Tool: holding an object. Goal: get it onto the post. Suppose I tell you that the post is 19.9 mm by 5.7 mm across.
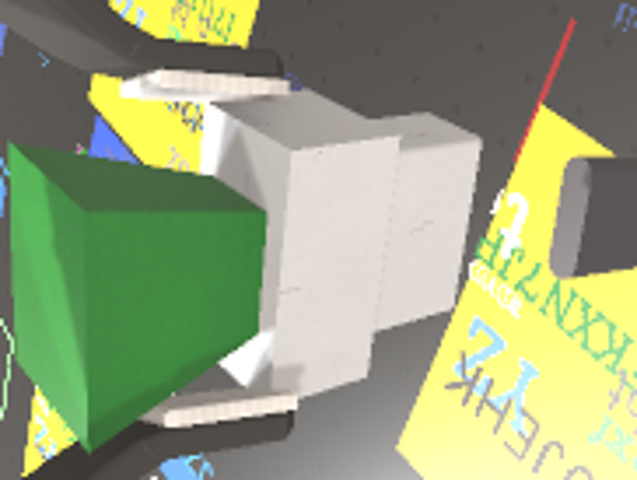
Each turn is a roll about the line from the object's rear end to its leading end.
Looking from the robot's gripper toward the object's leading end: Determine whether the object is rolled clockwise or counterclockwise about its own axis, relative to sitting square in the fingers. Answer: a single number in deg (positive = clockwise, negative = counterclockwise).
24
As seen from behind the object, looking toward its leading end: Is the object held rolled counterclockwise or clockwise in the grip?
Clockwise
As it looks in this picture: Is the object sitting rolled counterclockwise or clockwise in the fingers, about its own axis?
Clockwise
